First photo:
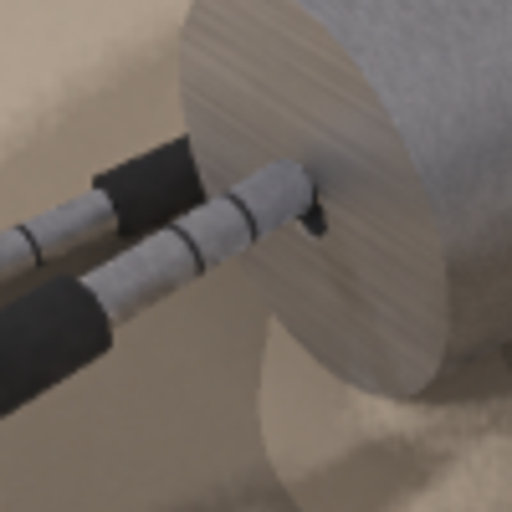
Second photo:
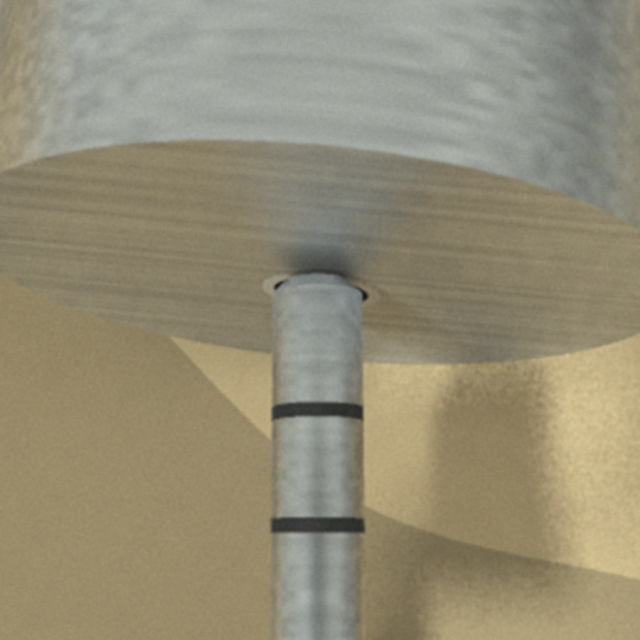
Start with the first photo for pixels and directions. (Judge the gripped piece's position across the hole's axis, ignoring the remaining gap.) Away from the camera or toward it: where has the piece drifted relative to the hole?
Toward it
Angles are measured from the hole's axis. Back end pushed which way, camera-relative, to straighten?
Away from the camera.
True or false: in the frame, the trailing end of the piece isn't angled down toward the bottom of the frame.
False
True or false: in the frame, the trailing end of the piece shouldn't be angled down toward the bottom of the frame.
True
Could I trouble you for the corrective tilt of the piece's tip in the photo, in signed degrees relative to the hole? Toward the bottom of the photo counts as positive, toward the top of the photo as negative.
+5°
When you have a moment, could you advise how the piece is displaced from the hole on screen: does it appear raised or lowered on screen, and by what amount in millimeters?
Raised, 3.3 mm
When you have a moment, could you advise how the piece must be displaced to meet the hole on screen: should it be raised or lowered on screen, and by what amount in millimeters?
Lowered, 3.3 mm
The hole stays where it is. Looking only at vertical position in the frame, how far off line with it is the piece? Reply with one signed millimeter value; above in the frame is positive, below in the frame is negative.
+3.3 mm
